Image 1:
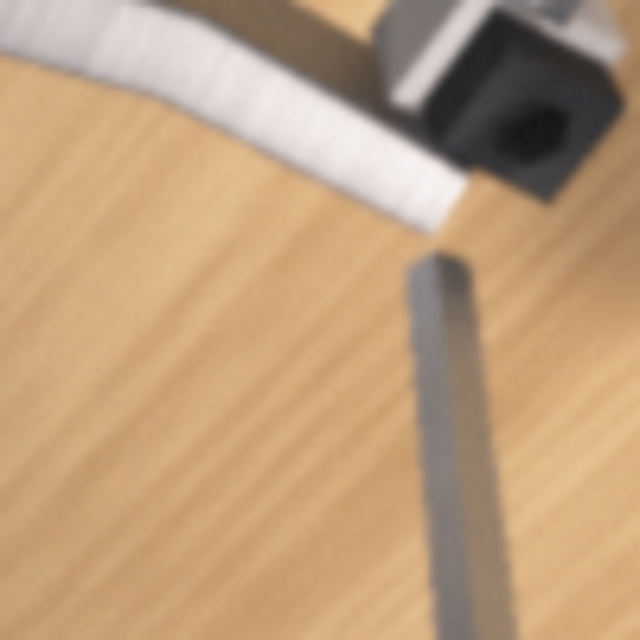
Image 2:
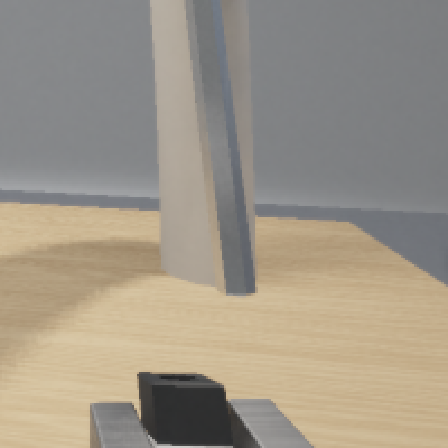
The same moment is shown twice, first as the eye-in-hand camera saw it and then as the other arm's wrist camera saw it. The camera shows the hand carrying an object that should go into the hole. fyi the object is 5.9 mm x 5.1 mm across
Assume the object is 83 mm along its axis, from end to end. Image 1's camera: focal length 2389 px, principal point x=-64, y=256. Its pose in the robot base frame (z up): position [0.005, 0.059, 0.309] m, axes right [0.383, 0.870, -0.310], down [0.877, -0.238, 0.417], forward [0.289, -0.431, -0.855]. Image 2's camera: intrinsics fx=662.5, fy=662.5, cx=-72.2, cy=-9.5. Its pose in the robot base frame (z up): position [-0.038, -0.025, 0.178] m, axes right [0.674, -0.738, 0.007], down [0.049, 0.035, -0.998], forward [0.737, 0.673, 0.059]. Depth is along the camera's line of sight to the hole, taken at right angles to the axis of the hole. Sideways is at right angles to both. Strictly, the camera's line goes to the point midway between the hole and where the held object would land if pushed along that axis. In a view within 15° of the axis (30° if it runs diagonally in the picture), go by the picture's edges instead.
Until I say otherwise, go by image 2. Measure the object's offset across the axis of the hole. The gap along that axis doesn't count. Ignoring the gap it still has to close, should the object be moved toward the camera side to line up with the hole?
No
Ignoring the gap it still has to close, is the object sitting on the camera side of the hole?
Yes
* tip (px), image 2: x=236, y=293
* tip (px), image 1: x=439, y=278
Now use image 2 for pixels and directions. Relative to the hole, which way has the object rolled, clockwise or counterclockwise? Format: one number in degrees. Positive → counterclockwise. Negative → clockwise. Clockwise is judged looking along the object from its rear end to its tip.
+12
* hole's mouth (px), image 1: x=531, y=132
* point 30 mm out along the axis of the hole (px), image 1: x=618, y=349
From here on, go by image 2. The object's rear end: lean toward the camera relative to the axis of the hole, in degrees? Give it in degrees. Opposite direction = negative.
+8
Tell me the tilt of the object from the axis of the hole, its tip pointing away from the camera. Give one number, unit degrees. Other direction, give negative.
+8
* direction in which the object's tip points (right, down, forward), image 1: [0.13, -0.49, 0.86]
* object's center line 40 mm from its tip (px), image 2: x=207, y=46
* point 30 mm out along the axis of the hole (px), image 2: x=155, y=184
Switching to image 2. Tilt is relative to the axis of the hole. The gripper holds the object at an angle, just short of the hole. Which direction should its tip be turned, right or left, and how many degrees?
Right, 2 degrees
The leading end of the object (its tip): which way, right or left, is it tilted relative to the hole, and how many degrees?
Left, 2°
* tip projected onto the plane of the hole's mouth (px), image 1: x=413, y=193
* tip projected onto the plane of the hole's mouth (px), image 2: x=250, y=383
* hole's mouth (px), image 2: x=178, y=377
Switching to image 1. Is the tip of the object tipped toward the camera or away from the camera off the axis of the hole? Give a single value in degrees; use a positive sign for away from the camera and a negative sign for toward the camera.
+7
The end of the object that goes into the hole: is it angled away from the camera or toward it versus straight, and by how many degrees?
Away from the camera, 7°
